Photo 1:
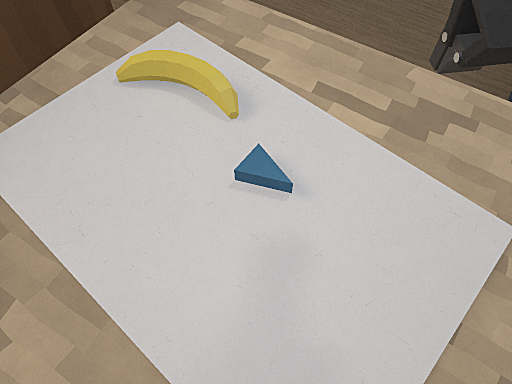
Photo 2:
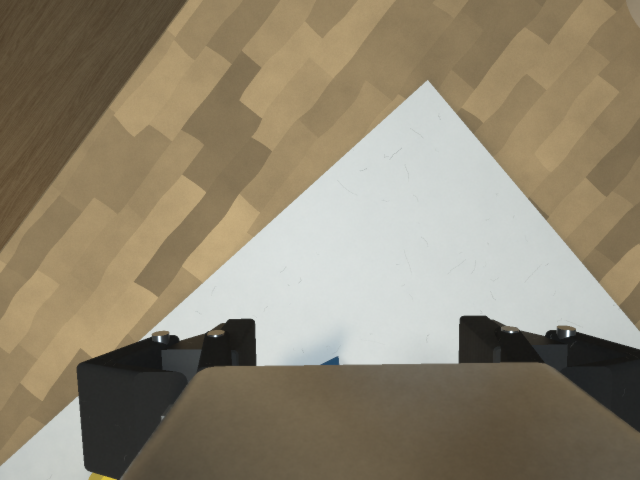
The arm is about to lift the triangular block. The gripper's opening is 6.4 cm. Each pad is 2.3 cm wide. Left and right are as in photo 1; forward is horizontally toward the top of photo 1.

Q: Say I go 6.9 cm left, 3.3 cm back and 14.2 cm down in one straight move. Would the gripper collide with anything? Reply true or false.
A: false
